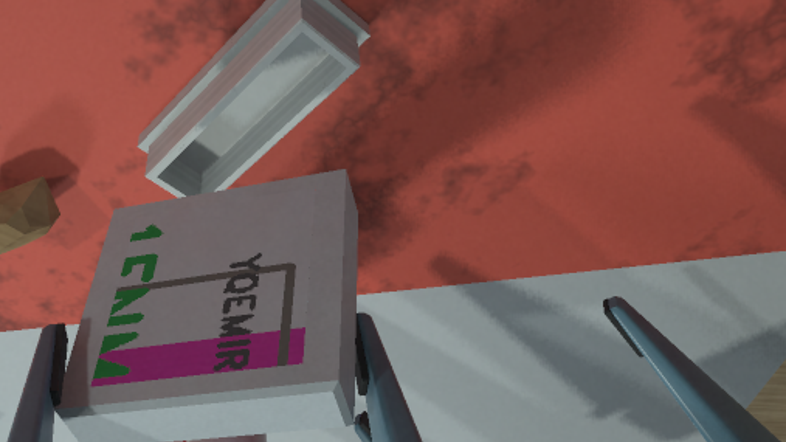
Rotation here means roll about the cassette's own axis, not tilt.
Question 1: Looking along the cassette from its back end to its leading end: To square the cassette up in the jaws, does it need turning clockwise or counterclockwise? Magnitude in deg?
18° clockwise
